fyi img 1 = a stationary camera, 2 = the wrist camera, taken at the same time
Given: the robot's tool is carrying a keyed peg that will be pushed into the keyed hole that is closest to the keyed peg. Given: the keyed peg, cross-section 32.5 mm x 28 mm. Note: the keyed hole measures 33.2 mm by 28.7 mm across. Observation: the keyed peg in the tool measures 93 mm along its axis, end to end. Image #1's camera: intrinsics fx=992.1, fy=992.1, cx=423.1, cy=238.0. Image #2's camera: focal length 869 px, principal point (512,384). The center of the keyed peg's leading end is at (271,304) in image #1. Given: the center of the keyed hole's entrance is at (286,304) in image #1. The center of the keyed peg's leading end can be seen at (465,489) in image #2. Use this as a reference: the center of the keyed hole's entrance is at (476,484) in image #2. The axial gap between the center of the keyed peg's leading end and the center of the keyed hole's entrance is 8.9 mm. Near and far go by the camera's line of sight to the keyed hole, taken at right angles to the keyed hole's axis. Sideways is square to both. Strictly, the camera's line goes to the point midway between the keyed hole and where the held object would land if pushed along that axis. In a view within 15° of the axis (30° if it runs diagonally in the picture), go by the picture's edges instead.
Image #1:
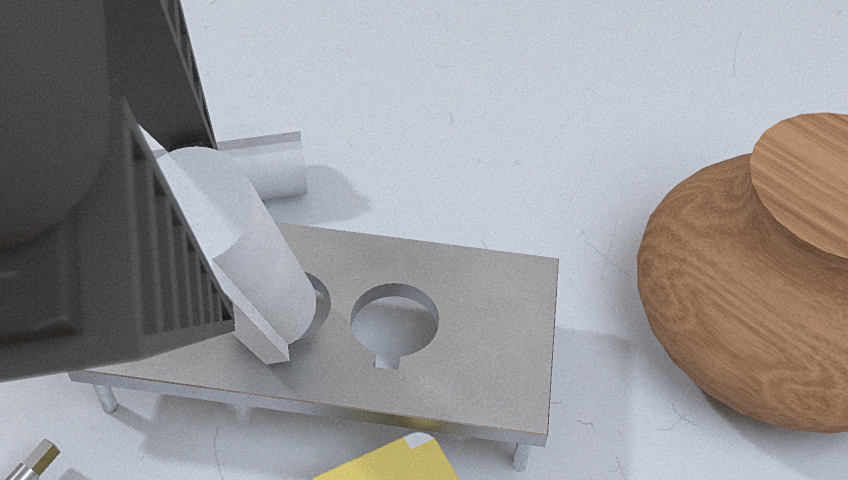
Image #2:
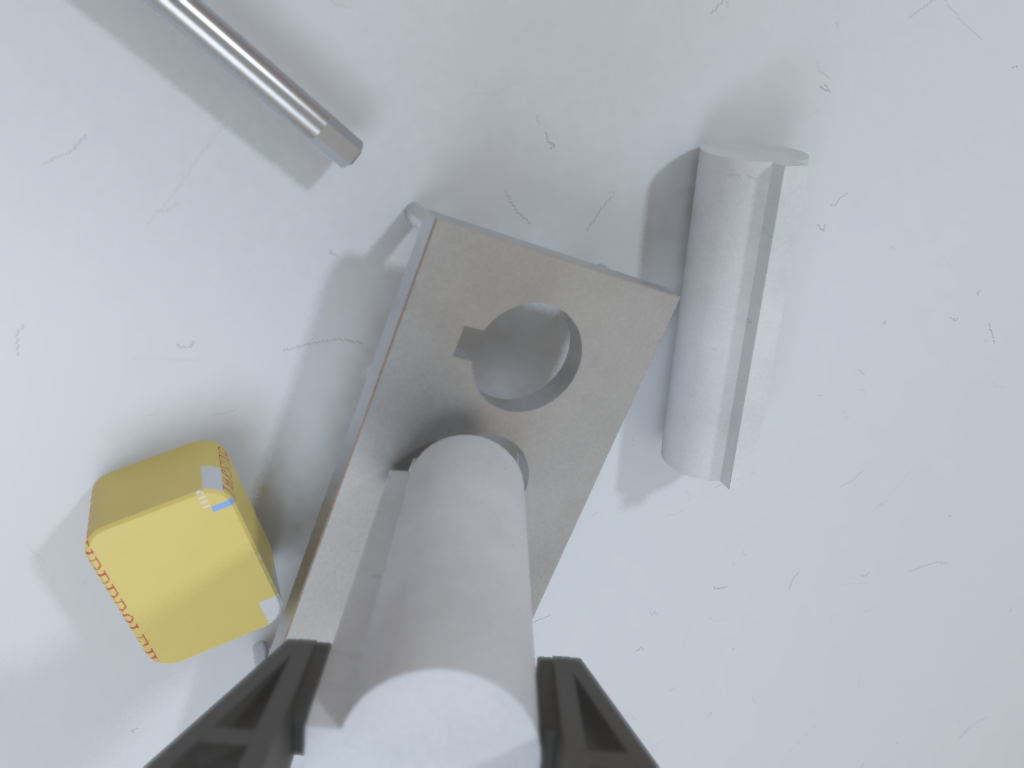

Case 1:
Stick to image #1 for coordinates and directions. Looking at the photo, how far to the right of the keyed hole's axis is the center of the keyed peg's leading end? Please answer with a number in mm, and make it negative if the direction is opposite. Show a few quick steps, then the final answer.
Leading end at (271,304), keyed hole at (286,304)
Gap along the axis ≈ 8.9 mm
Pushed straight in, it lands at (273,320)
Its miss has a component of 14.7 px left
Scale that way ≈ 3.14 px/mm
Offset = 14.7 / 3.14 = 4.7 mm
=> -4.7
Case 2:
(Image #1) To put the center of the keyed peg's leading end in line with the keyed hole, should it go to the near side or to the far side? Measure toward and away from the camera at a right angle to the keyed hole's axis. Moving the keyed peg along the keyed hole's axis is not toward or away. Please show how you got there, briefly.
Image #1: leading end at (271,304), keyed hole at (286,304)
Image #2: leading end at (465,489), keyed hole at (476,484)
Let g be the gap along the axis, d the offset away from image #1's camera, and s the offset to the right in image #1
s ≈ -4.7 mm
In image #1 it looks 0.5 mm out along the axis: 0.58 g + 0.81 d + 0.01 s = 0.5
In image #2 it looks -2.8 mm across the axis (right is positive): 0.88 d - 0.48 s = -2.8
Solving: g = 9.0 mm, d = -5.7 mm
=> far side
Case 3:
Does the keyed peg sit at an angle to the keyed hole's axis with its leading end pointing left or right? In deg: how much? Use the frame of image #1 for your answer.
right, 9°
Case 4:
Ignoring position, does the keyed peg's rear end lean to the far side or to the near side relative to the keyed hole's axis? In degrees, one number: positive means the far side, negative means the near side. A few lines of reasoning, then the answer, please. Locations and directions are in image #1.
Leading end at (271,304)
50 mm back along its center line: (234,259)
If it were straight, that would be at (256,199)
The difference has a component of 48.0 px to the near side
At about 2.84 px/mm, that's 48.0 / 2.84 = 16.9 mm
Its rear end leans asin(16.9 / 50) = 20° that way, so its leading end points to the far side
=> -20
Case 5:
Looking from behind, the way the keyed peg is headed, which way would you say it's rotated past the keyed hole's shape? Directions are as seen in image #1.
Counterclockwise.
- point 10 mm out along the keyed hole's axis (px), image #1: (284,286)
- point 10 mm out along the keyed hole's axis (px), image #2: (489,505)
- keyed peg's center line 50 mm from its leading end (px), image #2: (455,596)
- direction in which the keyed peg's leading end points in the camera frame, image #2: [-0.01, -0.28, 0.96]
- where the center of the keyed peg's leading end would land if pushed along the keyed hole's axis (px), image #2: (455,471)
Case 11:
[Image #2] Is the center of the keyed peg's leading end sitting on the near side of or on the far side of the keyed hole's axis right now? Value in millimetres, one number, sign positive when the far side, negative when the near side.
-6.8
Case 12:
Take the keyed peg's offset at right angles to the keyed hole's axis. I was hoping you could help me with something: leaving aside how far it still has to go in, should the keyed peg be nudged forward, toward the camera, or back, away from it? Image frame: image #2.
back
